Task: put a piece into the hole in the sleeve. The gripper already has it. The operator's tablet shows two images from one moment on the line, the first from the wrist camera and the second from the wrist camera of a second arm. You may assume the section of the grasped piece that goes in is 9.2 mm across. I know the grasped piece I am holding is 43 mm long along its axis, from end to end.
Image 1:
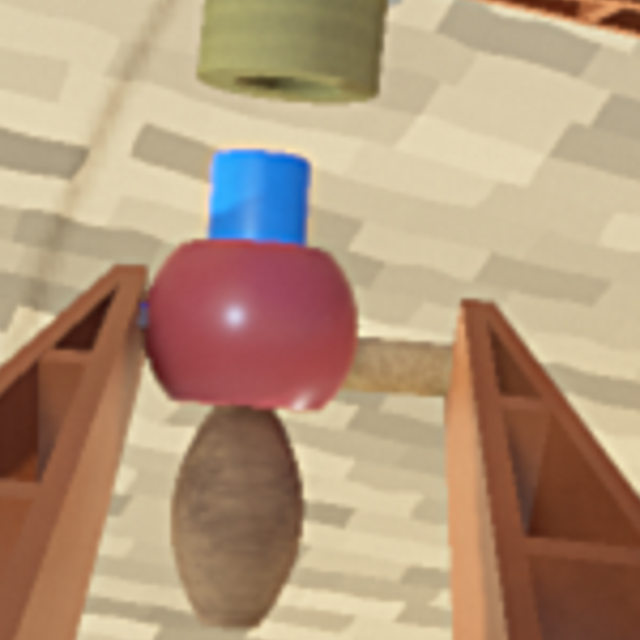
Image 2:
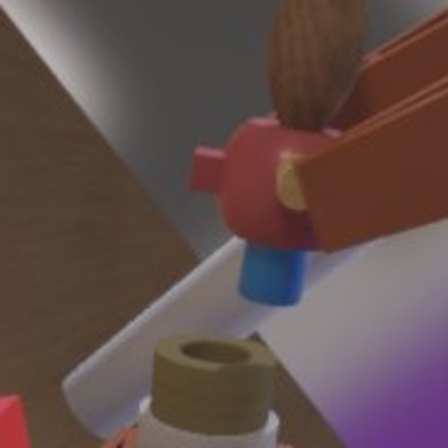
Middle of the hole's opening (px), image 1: x=287, y=86
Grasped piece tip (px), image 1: x=262, y=158
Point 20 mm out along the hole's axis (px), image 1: x=265, y=293
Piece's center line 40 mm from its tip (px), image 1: x=231, y=589
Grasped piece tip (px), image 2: x=268, y=297
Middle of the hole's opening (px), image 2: x=215, y=351
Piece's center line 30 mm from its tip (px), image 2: x=311, y=70
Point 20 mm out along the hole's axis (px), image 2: x=232, y=209
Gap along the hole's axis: 7.9 mm
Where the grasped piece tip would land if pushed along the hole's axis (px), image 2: x=261, y=350
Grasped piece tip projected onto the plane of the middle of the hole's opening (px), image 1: x=271, y=72
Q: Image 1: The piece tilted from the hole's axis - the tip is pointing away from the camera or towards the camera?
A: Away
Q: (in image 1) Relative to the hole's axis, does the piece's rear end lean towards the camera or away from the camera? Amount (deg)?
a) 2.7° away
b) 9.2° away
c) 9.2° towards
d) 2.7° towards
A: d
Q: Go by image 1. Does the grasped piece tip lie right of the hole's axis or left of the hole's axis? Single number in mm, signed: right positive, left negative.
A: -1.6
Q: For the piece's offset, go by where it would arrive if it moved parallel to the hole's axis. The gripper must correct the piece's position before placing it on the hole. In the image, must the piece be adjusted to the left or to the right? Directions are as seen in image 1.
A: To the right
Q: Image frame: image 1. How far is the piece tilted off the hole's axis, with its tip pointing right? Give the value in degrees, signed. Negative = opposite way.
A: -1.9
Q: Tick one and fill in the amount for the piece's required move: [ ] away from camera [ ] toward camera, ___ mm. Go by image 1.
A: Away from camera, 7.0 mm
